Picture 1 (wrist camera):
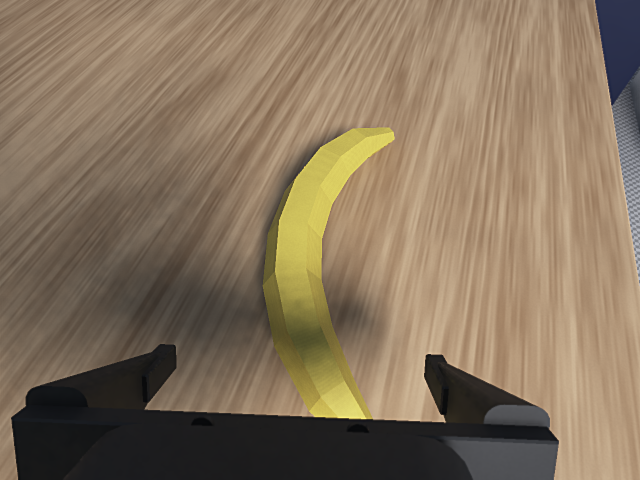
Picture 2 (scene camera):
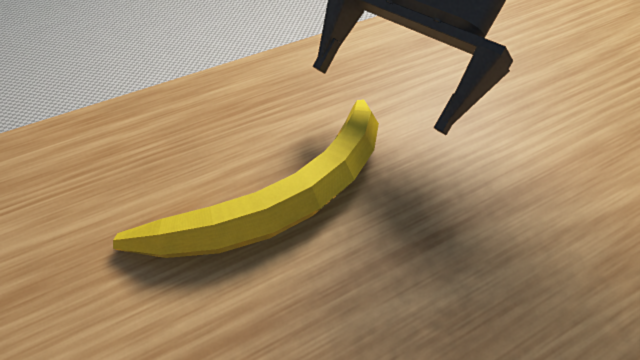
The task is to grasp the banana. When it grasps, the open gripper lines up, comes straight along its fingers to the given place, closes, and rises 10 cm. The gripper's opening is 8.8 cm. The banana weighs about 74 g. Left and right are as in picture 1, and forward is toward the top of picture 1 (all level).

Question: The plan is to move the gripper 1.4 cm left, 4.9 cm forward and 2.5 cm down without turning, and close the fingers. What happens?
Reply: It's held firmly, and lifts cleanly.

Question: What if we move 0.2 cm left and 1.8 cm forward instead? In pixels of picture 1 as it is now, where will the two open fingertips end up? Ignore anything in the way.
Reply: (180, 309) and (411, 318)

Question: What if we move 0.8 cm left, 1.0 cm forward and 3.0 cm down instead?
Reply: (183, 358) and (387, 366)

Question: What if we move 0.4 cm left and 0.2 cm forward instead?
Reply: (167, 351) and (412, 360)
